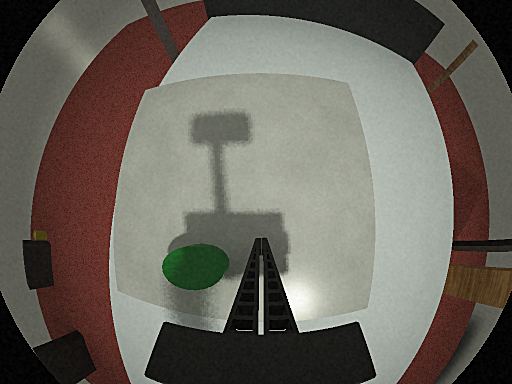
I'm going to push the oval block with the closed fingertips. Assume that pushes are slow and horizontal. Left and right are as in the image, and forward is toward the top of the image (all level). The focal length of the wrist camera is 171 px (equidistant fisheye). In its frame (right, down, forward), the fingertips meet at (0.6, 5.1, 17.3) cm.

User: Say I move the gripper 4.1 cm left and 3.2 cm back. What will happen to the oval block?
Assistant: It slides, and turns clockwise by about 15° (seen from above).

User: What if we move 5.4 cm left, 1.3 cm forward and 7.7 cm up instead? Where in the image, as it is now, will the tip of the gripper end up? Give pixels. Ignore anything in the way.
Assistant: (178, 231)

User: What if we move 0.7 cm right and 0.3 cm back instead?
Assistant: (267, 244)

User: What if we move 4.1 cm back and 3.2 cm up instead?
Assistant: (261, 288)
